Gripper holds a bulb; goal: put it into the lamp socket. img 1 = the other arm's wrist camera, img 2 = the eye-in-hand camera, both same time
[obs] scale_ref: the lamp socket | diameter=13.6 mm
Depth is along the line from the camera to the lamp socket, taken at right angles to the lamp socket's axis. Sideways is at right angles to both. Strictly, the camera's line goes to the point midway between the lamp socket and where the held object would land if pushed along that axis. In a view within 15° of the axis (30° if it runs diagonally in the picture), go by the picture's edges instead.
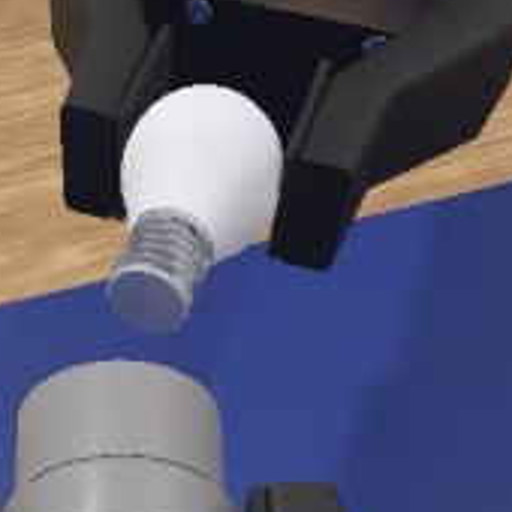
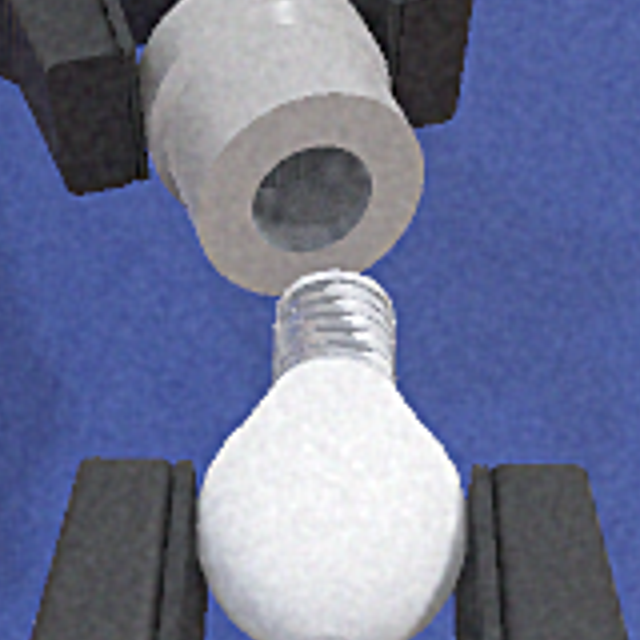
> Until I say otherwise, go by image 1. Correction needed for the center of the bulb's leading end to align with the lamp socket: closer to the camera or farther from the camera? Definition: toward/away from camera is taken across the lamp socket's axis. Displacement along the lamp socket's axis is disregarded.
Farther
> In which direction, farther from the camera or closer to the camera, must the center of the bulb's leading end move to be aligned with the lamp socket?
Farther
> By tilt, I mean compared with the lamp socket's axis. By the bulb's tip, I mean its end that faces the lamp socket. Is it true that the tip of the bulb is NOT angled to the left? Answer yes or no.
no
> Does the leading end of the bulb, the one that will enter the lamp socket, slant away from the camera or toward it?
toward
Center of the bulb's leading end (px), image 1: (146, 303)
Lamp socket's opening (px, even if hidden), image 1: (119, 426)
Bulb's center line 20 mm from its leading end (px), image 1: (189, 205)
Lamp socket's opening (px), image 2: (312, 201)
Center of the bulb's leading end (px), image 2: (335, 312)
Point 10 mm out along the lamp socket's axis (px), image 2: (342, 260)
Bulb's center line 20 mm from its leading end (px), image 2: (332, 472)
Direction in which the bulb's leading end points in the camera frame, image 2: [0.02, -0.84, 0.54]
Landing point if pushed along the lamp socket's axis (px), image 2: (278, 196)
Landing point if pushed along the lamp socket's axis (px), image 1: (149, 418)
